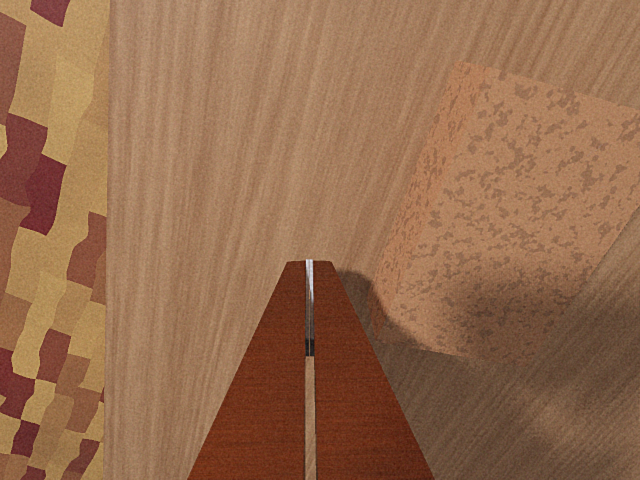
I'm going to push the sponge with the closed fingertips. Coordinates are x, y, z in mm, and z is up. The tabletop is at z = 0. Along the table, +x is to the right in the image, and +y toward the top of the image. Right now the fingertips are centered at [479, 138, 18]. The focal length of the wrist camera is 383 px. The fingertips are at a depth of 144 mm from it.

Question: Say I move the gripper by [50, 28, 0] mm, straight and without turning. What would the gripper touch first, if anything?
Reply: The sponge

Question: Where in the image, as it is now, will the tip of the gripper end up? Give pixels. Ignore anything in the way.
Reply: [453, 196]

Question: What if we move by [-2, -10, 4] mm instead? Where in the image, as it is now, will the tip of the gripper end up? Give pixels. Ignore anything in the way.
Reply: [305, 295]
